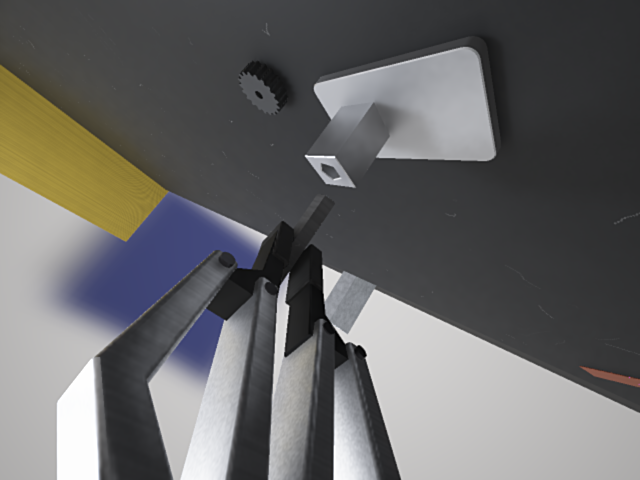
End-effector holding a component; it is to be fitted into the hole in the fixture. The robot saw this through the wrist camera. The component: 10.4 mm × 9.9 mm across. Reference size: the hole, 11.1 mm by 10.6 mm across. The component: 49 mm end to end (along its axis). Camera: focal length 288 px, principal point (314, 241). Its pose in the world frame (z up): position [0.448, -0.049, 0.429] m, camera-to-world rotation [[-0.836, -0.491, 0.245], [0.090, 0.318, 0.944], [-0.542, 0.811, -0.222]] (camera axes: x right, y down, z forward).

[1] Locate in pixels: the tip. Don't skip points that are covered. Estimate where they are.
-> (327, 199)
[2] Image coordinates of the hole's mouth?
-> (329, 172)
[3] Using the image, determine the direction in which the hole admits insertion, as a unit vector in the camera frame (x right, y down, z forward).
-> [0.54, -0.81, 0.22]
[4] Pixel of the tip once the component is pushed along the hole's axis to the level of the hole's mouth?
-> (335, 186)
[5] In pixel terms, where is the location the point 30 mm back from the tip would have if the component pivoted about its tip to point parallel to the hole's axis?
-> (292, 249)
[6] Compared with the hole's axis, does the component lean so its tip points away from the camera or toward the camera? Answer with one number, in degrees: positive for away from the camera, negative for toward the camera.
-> 0
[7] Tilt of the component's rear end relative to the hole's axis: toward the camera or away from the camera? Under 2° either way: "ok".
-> ok
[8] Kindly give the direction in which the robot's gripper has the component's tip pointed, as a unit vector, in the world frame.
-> [0.00, 0.00, -1.00]
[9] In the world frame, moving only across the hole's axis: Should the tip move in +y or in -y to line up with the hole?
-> -y
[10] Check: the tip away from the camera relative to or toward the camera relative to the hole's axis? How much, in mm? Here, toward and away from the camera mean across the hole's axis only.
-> away, 9.4 mm
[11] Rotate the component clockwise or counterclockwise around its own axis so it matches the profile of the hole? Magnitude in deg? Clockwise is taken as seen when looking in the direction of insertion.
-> clockwise, 24°
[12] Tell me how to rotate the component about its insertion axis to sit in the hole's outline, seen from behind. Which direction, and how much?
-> Clockwise, 24 degrees
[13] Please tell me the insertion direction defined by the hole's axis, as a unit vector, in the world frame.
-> [0.00, 0.00, -1.00]
